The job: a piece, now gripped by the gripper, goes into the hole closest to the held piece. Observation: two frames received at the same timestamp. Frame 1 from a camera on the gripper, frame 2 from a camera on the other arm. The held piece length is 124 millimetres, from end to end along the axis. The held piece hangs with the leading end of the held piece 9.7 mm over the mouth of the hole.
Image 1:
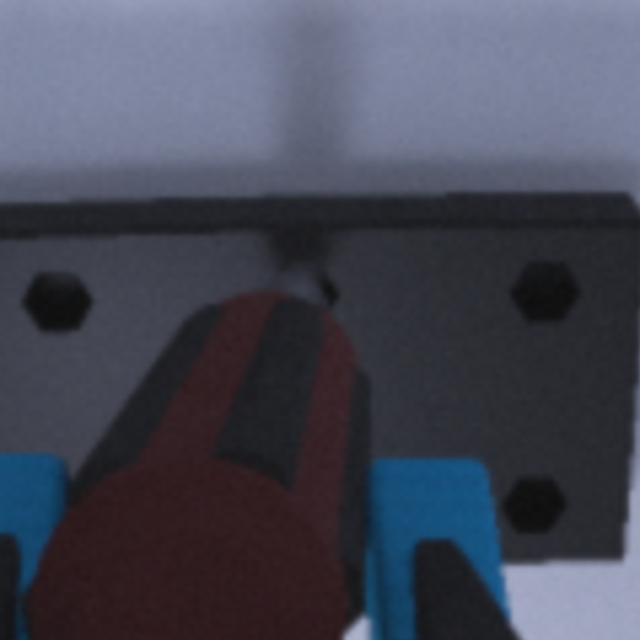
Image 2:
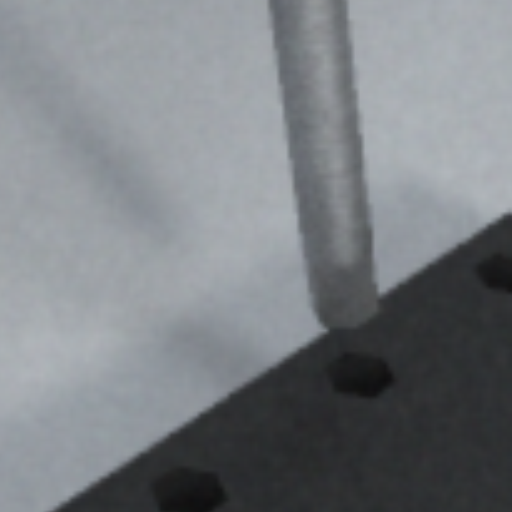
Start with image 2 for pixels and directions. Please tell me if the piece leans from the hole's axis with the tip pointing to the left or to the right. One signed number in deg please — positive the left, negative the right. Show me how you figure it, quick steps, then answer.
Tip at [345, 313]
30 mm back along its center line: [320, 104]
If it were straight, that would be at [370, 110]
The difference has a component of 50.4 px to the left
At about 8.59 px/mm, that's 50.4 / 8.59 = 5.9 mm
Its rear end leans asin(5.9 / 30) = 11° that way, so its tip points to the right
Answer: -11
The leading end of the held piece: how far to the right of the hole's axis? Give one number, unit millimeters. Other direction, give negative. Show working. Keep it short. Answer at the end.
Tip at [345, 313], hole at [359, 375]
Gap along the axis ≈ 9.7 mm
Pushed straight in, it lands at [338, 371]
Its miss has a component of 21.3 px to the left
Scale that way ≈ 7.75 px/mm
Offset = 21.3 / 7.75 = 2.7 mm
Answer: -2.7
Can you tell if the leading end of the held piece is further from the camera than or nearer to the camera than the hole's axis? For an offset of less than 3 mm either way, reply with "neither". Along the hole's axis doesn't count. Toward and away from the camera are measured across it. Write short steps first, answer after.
Image 2: tip at [345, 313], hole at [359, 375]
Image 1: tip at [294, 302], hole at [302, 295]
Let g be the gap along the axis, d the offset away from image 2's camera, and s the offset to the right in image 2
s ≈ -2.8 mm
In image 2 it looks 7.6 mm out along the axis: 0.77 g + 0.64 d = 7.6
In image 1 it looks -1.1 mm across the axis (right is positive): 0.87 d + 0.49 s = -1.1
Solving: g = 9.6 mm, d = 0.3 mm
Answer: neither
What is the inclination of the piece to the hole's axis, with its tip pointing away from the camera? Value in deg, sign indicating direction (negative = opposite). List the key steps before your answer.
If it were straight, the piece would be seen about 52° from end-on
It's seen about 55° from end-on
Its rear end leans 55 - 52 = 3° further from the camera, so its tip points nearer to the camera
Answer: -3
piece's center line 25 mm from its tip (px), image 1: [283, 335]
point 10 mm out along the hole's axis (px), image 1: [305, 321]
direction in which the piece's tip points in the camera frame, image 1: [0.07, -0.27, 0.96]
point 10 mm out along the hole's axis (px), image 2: [367, 314]
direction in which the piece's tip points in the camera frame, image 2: [0.15, 0.79, 0.60]
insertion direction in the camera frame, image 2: [-0.03, 0.75, 0.66]
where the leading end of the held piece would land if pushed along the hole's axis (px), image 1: [291, 278]
